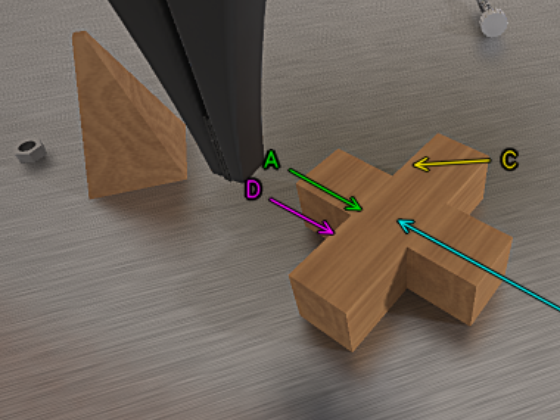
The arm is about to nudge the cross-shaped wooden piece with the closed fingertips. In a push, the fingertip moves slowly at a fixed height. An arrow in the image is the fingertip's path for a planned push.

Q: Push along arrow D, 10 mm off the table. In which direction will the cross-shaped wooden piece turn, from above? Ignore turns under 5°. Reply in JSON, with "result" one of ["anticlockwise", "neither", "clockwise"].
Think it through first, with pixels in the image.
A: The push goes from (270, 199) to (332, 232).
In the image, it goes mostly right.
The center of mass is at (399, 231). Projected to the push's height, it's at (399, 237).
The push's line passes below the center of mass.
Pushing right, below the center of mass, turns it counterclockwise.
Answer: {"result": "anticlockwise"}
